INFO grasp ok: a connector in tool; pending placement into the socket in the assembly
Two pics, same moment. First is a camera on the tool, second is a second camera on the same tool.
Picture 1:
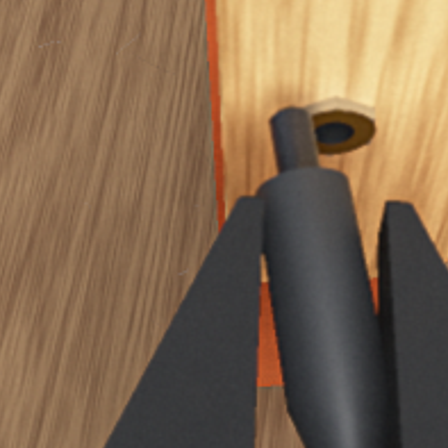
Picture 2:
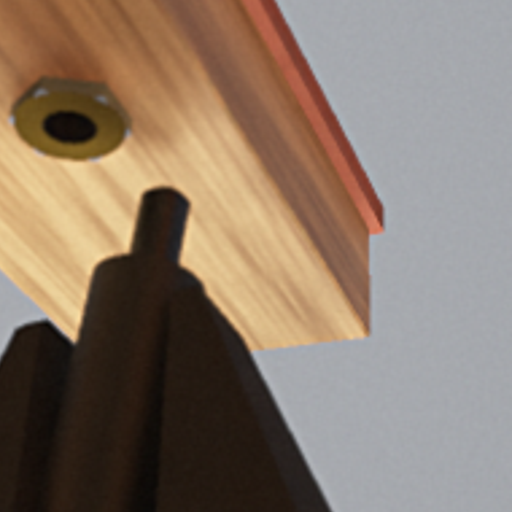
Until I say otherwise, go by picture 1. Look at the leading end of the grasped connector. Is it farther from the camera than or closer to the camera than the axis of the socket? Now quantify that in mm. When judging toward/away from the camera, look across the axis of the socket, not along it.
11.0 mm closer
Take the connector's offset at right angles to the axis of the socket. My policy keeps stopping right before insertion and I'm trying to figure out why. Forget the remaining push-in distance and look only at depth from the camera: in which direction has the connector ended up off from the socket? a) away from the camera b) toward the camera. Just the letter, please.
b
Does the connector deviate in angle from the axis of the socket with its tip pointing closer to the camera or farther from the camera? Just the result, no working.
closer
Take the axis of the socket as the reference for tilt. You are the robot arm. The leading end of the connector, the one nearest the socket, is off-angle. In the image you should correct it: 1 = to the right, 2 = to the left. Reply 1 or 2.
1
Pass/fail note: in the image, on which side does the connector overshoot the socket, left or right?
Left
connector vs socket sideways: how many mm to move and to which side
5.7 mm, right
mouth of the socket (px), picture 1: [333, 133]
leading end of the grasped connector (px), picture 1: [288, 114]
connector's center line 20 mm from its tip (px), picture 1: [314, 257]
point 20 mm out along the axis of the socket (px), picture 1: [346, 265]
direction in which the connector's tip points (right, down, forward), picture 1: [-0.14, -0.87, 0.48]
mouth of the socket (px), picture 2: [69, 127]
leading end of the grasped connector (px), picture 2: [166, 195]
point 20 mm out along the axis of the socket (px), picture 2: [45, 294]
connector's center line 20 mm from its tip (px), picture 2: [132, 362]
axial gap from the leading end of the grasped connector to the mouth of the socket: 3.3 mm
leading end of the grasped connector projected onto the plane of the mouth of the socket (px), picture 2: [168, 170]
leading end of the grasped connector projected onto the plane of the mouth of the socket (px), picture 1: [287, 92]
